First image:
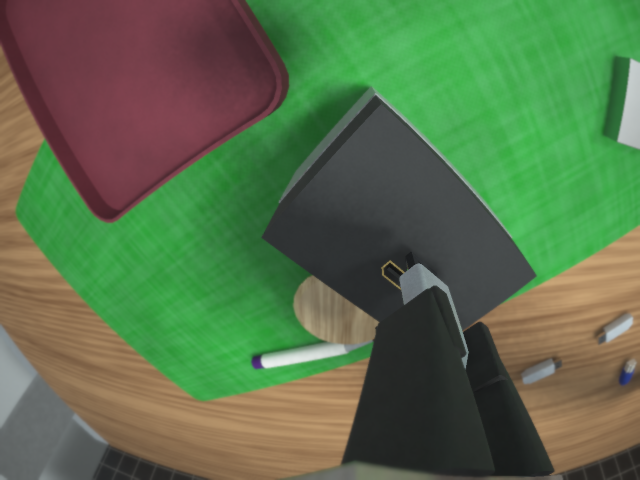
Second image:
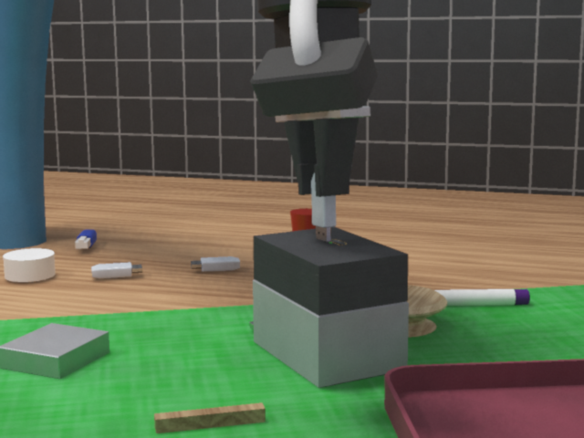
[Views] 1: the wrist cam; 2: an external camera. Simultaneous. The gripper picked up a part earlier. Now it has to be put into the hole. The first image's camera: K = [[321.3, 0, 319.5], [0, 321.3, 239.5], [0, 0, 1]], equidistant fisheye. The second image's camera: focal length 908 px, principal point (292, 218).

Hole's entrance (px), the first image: (398, 278)
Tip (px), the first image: (419, 265)
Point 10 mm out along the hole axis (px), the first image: (401, 296)
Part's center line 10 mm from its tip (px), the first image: (424, 284)
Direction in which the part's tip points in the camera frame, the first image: [0.07, -0.55, 0.83]
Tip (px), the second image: (324, 239)
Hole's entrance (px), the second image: (338, 242)
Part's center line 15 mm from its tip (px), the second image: (323, 215)
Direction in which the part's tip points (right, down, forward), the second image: [0.03, 0.99, 0.14]
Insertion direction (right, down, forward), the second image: [0.01, 0.98, 0.20]
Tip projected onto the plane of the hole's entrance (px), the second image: (324, 243)
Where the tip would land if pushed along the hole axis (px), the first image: (418, 261)
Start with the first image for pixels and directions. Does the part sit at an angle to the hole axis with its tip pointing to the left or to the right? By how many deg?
Left, 2°
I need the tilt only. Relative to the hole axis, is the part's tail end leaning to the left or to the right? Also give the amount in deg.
Right, 2°
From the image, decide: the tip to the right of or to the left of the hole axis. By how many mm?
Right, 8 mm
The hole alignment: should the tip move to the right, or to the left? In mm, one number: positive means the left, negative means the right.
8
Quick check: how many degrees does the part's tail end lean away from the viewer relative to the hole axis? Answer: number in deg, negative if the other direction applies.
3
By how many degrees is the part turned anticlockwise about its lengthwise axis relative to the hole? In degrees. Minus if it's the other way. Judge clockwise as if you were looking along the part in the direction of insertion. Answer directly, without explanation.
0
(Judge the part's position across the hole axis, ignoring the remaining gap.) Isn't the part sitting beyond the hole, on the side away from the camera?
No
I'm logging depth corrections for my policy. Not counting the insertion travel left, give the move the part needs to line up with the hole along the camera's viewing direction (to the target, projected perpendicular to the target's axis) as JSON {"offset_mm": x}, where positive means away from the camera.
{"offset_mm": 6}
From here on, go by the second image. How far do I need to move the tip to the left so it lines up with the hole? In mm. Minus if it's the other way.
-8
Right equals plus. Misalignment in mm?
-8 mm
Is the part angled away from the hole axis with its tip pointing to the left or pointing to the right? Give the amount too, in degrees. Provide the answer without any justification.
Right, 1°
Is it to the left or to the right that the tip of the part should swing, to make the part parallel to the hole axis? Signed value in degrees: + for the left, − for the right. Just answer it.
1
